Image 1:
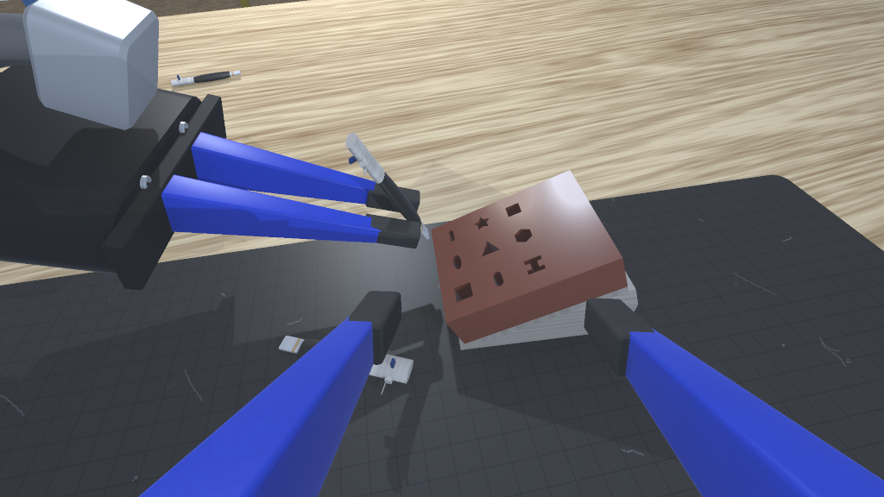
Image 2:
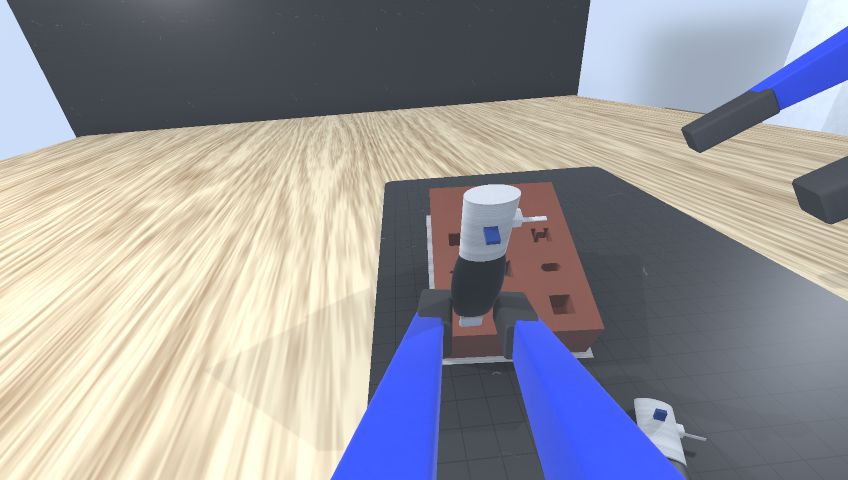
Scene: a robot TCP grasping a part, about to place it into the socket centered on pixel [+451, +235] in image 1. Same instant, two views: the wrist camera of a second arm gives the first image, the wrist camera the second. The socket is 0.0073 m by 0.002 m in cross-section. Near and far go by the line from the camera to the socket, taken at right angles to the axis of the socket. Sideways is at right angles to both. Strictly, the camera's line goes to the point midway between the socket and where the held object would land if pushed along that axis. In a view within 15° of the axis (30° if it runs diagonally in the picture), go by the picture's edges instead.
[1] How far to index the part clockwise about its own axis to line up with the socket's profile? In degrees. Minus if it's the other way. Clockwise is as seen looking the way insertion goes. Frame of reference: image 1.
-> 2
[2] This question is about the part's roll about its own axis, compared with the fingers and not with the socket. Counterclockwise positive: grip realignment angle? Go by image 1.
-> -8°
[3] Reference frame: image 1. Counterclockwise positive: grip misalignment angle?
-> +8°
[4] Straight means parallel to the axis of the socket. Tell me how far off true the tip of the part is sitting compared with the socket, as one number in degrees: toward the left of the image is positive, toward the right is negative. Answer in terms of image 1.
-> -3°
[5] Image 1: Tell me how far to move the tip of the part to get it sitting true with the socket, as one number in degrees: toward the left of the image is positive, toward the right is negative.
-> 3°
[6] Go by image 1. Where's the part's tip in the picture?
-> (427, 234)
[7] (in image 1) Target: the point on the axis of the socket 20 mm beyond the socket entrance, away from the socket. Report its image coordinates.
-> (433, 208)
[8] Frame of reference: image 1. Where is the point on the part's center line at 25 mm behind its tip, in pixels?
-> (399, 199)
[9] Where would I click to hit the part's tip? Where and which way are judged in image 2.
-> (470, 323)
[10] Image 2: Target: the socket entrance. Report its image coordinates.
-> (464, 309)
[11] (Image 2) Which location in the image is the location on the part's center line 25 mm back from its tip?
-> (476, 285)
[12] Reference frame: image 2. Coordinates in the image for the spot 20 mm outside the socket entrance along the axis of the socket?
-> (466, 278)
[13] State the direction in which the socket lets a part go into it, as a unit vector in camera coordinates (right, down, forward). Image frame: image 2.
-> [0.04, 0.61, 0.79]
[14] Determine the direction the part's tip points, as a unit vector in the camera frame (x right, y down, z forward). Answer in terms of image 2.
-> [0.03, 0.57, 0.82]
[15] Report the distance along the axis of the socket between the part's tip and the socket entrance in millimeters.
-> 8 mm
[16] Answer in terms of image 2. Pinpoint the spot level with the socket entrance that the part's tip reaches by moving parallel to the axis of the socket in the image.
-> (469, 334)
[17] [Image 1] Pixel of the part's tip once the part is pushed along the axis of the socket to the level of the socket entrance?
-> (434, 244)
